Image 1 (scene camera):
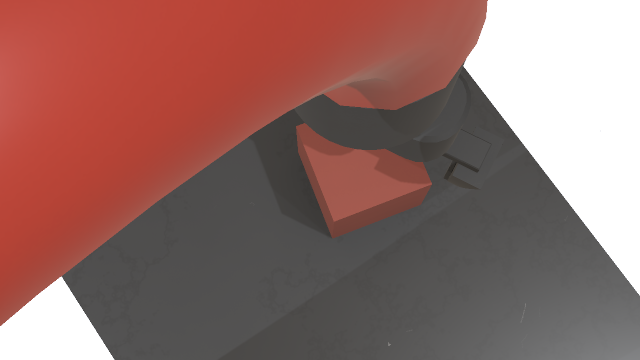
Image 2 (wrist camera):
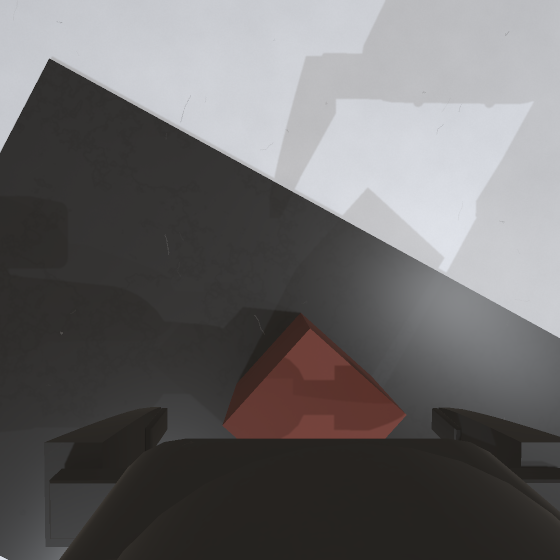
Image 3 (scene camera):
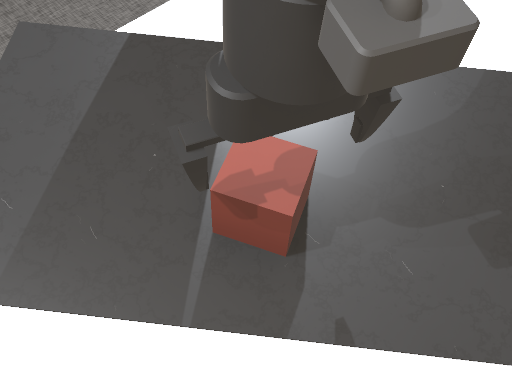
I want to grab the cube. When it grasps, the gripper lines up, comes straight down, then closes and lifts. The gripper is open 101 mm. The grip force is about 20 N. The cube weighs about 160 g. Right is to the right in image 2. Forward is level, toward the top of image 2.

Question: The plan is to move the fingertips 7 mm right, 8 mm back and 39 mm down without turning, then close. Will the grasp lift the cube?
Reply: Yes.

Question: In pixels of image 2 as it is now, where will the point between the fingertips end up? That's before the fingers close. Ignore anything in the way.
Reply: (308, 402)

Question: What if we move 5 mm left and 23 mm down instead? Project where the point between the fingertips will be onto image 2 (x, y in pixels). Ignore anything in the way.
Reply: (284, 397)

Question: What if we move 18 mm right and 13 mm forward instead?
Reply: (347, 385)
